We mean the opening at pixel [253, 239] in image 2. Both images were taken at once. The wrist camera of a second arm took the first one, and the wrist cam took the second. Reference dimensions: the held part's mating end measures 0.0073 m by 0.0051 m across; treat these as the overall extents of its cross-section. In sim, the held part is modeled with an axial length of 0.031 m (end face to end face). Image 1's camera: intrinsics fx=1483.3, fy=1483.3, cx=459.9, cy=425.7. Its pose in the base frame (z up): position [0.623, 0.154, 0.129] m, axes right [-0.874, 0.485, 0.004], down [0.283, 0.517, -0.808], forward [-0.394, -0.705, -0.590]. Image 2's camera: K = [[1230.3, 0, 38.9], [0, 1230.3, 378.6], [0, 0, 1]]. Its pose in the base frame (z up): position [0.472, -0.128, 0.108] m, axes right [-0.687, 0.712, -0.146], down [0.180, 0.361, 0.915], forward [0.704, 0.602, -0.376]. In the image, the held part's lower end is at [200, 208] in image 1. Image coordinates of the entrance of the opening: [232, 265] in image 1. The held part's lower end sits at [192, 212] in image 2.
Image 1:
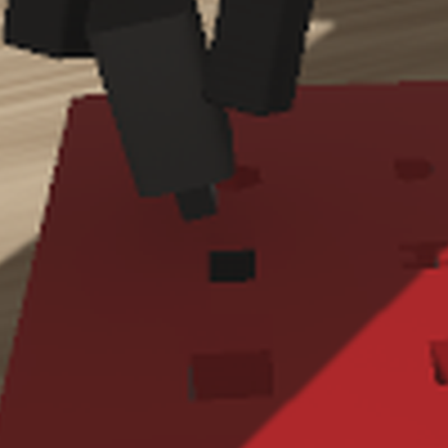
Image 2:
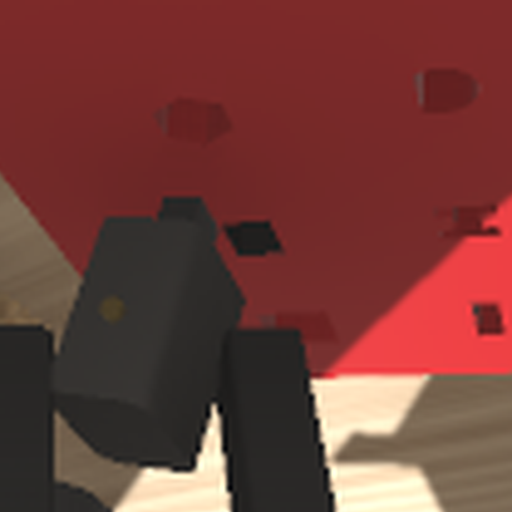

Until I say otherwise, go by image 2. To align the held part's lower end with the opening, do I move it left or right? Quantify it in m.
Right, 0.0080 m

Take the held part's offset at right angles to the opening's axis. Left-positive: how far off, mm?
8.0 mm

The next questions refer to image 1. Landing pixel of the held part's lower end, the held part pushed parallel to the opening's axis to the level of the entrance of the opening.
[202, 225]

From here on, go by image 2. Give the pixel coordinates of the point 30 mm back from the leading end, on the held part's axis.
[121, 429]

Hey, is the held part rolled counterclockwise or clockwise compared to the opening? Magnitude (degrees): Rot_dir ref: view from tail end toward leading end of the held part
Hard to tell from this view: somewhere between 15° clockwise and 19° counterclockwise. I'd look again from closer, or from another side.

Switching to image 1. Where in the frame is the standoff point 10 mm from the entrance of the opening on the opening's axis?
[225, 200]

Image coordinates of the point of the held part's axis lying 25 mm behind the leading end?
[150, 41]

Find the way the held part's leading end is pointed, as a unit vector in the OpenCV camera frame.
[0.17, 0.81, 0.56]

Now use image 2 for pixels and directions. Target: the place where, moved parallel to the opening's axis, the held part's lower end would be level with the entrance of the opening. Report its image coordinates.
[194, 193]

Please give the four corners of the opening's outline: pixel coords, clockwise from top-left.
[222, 225], [268, 221], [283, 252], [239, 255]

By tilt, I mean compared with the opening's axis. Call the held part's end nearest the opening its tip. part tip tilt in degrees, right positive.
10

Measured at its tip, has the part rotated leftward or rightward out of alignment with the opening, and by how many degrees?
Rightward, 10°

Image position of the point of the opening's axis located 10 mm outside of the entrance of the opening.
[247, 306]

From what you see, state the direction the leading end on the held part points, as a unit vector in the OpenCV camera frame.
[0.32, -0.89, 0.34]

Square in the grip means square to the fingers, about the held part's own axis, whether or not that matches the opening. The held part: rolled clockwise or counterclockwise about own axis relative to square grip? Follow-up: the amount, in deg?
Hard to tell from this view: somewhere between 15° counterclockwise and 48° counterclockwise. I'd look again from closer, or from another side.

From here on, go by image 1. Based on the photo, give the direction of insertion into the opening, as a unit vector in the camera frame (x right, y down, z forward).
[0.00, 0.81, 0.59]

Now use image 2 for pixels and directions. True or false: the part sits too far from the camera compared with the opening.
False

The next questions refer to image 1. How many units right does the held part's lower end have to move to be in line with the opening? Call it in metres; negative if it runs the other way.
+0.0035

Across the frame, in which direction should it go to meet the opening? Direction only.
right
